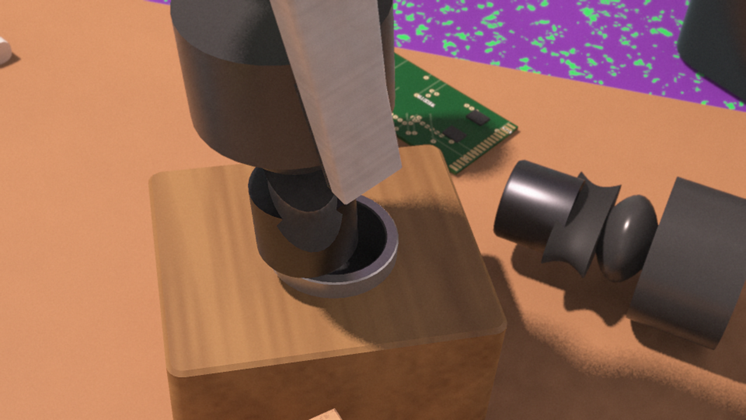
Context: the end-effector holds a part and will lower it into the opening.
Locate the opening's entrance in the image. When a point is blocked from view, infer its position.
(332, 234)

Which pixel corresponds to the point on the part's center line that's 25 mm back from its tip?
(300, 172)

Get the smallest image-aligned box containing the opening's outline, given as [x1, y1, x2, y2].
[279, 197, 385, 273]

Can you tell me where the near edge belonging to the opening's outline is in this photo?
(332, 273)

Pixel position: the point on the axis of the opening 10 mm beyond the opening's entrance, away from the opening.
(334, 207)

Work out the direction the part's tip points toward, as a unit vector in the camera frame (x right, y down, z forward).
[0.03, 0.70, 0.71]

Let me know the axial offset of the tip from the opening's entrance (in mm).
5

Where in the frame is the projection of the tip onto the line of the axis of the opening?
(333, 222)

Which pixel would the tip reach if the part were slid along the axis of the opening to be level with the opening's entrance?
(307, 253)

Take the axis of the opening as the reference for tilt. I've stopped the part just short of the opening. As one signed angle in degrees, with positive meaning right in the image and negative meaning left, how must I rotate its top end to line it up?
4.9°

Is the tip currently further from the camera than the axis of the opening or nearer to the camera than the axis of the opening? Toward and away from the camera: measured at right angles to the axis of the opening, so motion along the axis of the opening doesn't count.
Nearer

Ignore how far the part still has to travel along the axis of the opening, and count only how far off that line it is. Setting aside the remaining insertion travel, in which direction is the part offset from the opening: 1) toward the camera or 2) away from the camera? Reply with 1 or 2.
1

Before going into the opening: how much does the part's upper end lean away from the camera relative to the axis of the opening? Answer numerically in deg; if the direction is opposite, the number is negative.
-0.5

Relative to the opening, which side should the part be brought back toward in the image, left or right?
Right
